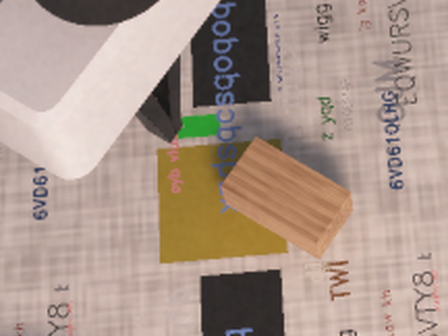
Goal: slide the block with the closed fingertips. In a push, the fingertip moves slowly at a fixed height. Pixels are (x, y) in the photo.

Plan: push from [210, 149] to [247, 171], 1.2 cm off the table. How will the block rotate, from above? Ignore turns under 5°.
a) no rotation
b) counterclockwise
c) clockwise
a

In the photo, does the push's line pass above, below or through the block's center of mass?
Through it

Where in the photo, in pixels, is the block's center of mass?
[287, 198]
